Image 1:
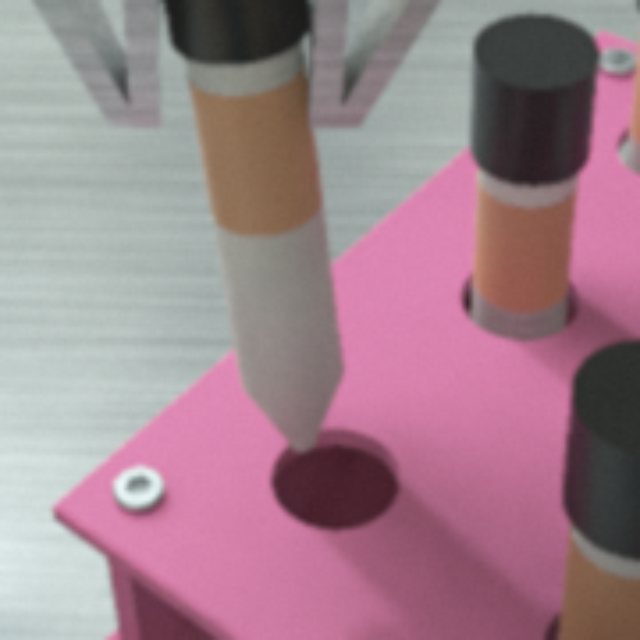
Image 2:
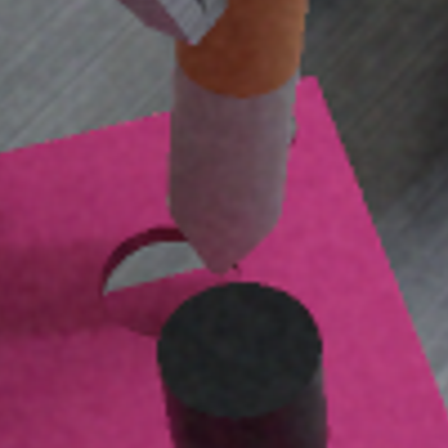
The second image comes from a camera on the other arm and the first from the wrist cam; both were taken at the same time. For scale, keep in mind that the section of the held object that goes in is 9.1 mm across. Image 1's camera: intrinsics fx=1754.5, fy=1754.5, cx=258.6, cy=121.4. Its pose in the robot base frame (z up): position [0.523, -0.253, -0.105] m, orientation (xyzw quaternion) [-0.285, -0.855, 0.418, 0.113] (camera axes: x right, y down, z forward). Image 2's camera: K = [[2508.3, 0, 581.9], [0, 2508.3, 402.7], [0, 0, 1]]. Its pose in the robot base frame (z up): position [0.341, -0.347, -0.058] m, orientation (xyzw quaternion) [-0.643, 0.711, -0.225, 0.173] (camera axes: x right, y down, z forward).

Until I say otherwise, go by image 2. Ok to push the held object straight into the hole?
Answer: No. Swing the held object's back end 7.3 deg to the left, pivoting on its lower end. Move the held object 4.2 mm to the left. Then push it straight in.
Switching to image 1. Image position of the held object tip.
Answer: x=302, y=442
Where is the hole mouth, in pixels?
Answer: x=335, y=478
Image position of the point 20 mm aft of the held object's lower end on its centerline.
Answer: x=275, y=263
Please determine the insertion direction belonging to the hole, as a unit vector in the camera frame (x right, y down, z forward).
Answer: [0.05, 0.78, 0.62]
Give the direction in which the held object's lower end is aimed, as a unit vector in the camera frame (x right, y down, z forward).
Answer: [0.12, 0.83, 0.54]
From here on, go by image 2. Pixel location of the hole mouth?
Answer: x=170, y=281
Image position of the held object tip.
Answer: x=219, y=263
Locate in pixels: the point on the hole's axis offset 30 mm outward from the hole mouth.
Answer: x=131, y=37
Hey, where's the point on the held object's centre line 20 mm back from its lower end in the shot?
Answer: x=233, y=104
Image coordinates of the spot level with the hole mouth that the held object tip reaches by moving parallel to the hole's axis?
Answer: x=220, y=273
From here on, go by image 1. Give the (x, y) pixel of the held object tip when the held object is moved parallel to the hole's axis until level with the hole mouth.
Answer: x=303, y=452
